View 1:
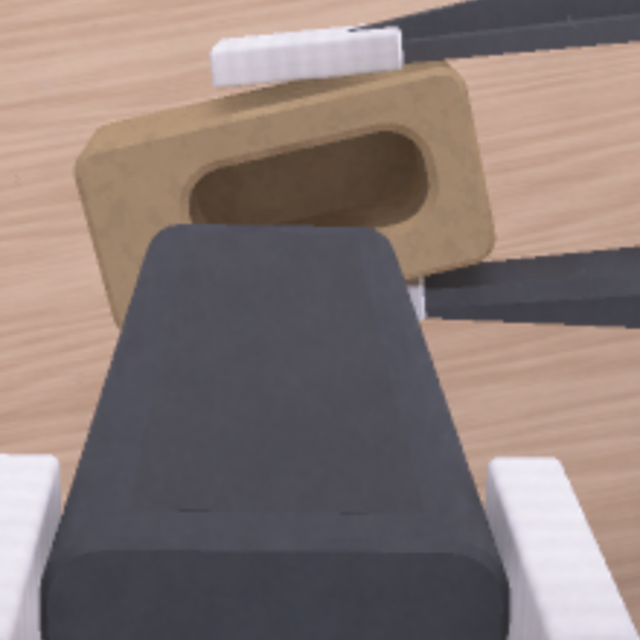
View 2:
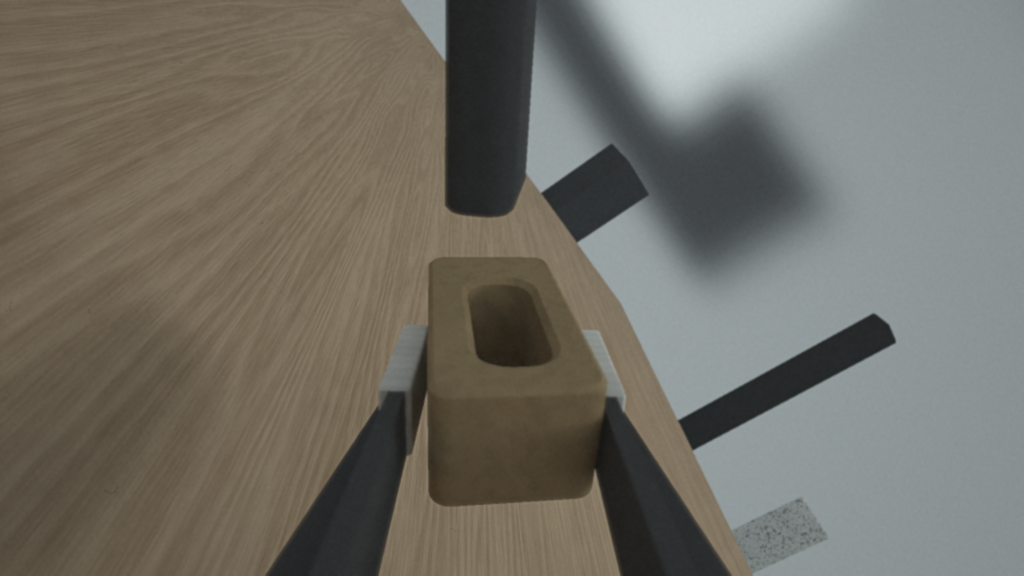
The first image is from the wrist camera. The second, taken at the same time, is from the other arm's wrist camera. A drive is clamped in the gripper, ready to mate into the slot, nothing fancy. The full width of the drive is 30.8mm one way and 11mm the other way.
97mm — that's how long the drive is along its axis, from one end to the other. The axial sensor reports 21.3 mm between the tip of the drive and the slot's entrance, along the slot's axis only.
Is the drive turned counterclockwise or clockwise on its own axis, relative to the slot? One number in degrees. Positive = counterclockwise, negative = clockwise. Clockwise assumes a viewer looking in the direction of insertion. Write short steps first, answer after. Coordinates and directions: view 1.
Across its tip, its midline runs from (151, 266) to (390, 269)
Matched to the slot, that would run from (155, 294) to (388, 241)
So it's rolled about 14° clockwise
Final answer: -14
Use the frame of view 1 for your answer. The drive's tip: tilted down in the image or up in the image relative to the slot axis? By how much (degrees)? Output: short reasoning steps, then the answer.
Tip at (271, 268)
50 mm back along its center line: (272, 393)
If it were straight, that would be at (273, 392)
The difference has a component of 1.1 px down in the image
At about 10.18 px/mm, that's 1.1 / 10.18 = 0.1 mm
Its back end leans asin(0.1 / 50) = 0° that way
Final answer: 0°
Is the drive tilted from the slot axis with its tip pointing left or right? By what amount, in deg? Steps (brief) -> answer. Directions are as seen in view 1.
Tip at (271, 268)
50 mm back along its center line: (272, 393)
If it were straight, that would be at (273, 392)
The difference has a component of 1.0 px left
At about 10.71 px/mm, that's 1.0 / 10.71 = 0.1 mm
Its back end leans asin(0.1 / 50) = 0° that way
Final answer: 0°
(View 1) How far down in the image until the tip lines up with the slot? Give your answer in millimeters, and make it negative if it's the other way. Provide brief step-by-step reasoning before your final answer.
Tip at (271, 268), slot at (308, 198)
Gap along the axis ≈ 21.3 mm
Pushed straight in, it lands at (270, 231)
Its miss has a component of 33.4 px down in the image
Scale that way ≈ 7.25 px/mm
Offset = 33.4 / 7.25 = 4.6 mm
Final answer: -4.6
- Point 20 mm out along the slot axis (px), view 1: (313, 228)
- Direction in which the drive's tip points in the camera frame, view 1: [-0.04, -0.30, 0.95]
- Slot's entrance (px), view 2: (506, 314)
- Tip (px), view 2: (489, 192)
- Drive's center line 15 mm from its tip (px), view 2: (492, 104)
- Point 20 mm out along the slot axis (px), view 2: (512, 210)
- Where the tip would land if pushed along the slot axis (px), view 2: (485, 300)
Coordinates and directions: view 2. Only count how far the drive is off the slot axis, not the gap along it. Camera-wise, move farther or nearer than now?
Nearer
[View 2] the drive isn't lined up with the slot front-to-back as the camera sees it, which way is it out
back, away from the camera
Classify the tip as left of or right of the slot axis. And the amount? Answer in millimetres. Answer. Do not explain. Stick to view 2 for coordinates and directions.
4.1 mm left
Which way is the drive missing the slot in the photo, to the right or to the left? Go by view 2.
It's missing it to the left.
